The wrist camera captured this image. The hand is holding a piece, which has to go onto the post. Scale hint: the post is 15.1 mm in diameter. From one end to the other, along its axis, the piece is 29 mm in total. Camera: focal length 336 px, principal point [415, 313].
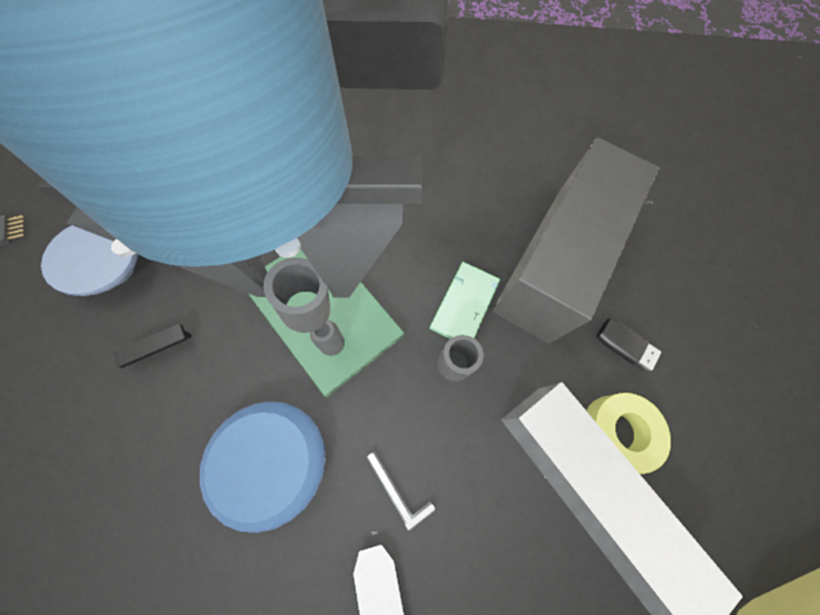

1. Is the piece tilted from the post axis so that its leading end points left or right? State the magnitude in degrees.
Left, 8 deg
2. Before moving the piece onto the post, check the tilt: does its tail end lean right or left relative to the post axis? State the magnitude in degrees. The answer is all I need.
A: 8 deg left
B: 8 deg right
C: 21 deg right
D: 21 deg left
B
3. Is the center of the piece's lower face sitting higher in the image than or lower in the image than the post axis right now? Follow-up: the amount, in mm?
Higher, 1 mm
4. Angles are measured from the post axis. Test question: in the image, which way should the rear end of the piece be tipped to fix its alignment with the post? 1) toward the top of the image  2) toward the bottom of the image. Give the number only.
1
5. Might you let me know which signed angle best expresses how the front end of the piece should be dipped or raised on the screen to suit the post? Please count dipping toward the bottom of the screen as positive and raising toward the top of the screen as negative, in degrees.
+3°
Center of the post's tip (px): [322, 330]
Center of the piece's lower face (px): [305, 309]
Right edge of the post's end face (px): [334, 330]
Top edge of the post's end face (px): [323, 319]
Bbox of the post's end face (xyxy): [310, 319, 334, 341]
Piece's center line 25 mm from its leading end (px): [297, 288]
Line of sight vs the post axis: 20 deg
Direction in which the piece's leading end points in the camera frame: [-0.20, 0.27, 0.94]
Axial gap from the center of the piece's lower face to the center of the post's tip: 28 mm
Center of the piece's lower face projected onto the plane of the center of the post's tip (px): [319, 328]
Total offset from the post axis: 2 mm
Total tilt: 8 deg
